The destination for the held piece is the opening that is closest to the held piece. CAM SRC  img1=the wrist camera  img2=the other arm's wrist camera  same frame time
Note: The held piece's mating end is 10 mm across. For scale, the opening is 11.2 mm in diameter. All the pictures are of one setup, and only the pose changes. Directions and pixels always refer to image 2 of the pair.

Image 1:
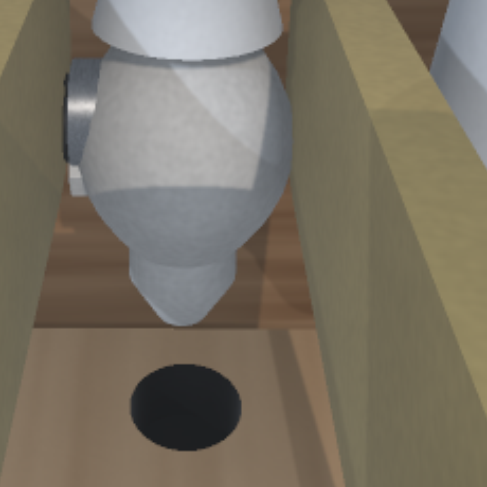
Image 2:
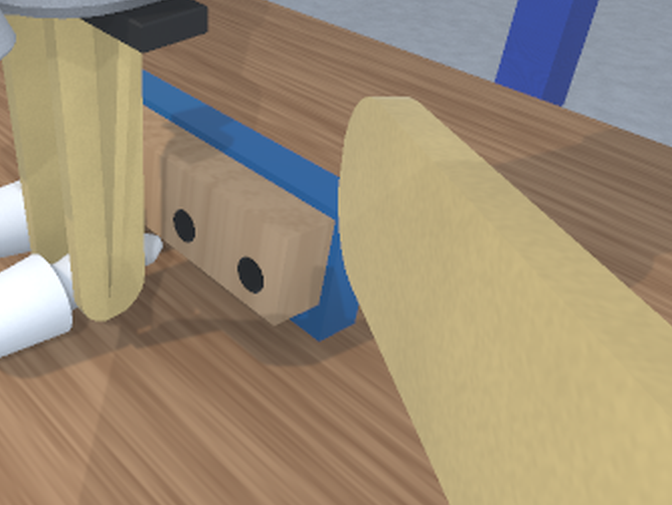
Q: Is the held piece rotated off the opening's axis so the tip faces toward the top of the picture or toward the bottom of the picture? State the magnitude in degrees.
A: 5 degrees up
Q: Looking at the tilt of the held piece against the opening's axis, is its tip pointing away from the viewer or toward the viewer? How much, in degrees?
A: 4 degrees toward
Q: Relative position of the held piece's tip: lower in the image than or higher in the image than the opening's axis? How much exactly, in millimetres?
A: 2.0 mm lower
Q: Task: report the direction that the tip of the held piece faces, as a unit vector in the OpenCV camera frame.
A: [0.80, -0.35, 0.48]

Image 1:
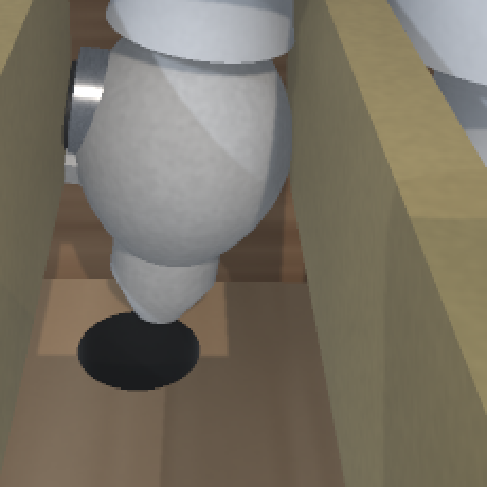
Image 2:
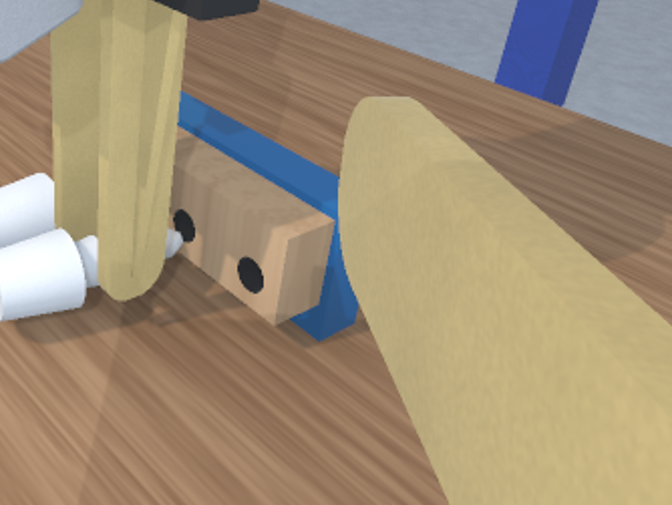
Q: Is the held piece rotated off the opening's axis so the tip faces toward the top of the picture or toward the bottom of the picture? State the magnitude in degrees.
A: 5 degrees down
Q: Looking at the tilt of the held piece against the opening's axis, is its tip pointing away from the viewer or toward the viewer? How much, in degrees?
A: 5 degrees toward
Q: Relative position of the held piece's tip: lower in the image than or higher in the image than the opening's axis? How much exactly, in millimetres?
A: 3.3 mm lower
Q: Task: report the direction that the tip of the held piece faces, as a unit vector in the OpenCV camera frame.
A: [0.87, -0.20, 0.45]
